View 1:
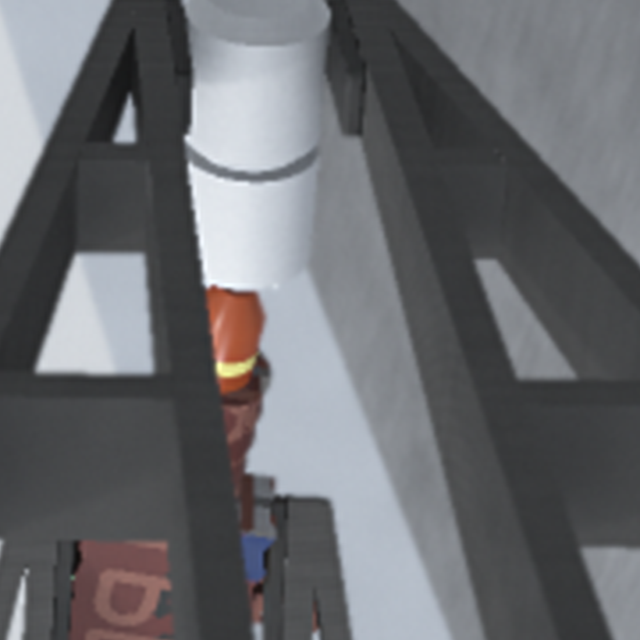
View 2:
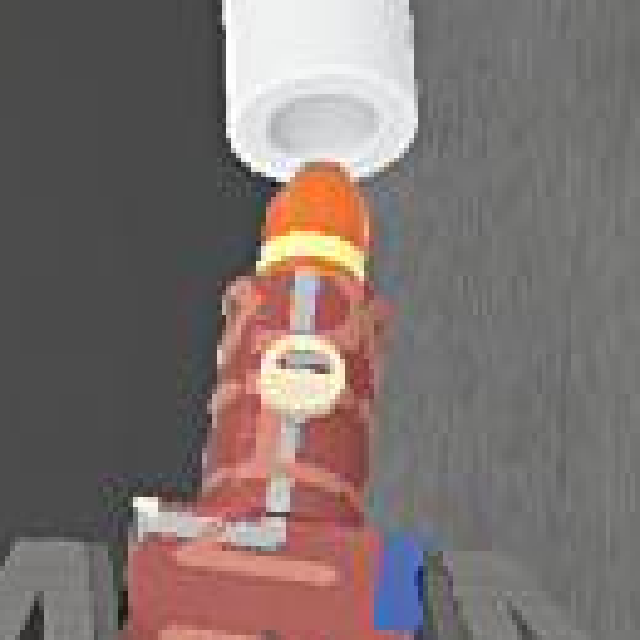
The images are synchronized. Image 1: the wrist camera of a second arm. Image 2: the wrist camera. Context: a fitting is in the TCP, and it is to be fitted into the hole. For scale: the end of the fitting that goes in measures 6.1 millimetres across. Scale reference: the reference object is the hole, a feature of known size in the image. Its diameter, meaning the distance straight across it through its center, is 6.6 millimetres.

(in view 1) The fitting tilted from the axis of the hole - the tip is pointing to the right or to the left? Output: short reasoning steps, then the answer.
Tip at [237, 284]
30 mm back along its center line: [172, 532]
If it were straight, that would be at [218, 565]
The difference has a component of 48.4 px to the left
At about 11.31 px/mm, that's 48.4 / 11.31 = 4.3 mm
Its tail end leans asin(4.3 / 30) = 8° that way, so its tip points to the right
=> right

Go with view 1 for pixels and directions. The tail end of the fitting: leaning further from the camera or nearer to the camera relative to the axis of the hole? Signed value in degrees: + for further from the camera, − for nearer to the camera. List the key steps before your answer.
Tip at [237, 284]
30 mm back along its center line: [172, 532]
If it were straight, that would be at [218, 565]
The difference has a component of 24.5 px further from the camera
At about 7.54 px/mm, that's 24.5 / 7.54 = 3.2 mm
Its tail end leans asin(3.2 / 30) = 6° that way, so its tip points nearer to the camera
=> 6

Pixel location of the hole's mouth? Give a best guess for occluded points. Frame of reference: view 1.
[240, 252]

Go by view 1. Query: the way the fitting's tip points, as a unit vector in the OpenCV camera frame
[0.14, -0.81, -0.57]

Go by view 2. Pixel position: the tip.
[323, 173]

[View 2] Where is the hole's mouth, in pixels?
[323, 131]

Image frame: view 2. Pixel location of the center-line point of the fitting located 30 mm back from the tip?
[265, 628]

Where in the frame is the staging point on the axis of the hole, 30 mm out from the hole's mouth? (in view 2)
[346, 556]

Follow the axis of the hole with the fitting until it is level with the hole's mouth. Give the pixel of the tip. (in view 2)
[321, 131]

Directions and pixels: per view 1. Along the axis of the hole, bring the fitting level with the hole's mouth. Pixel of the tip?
[239, 252]
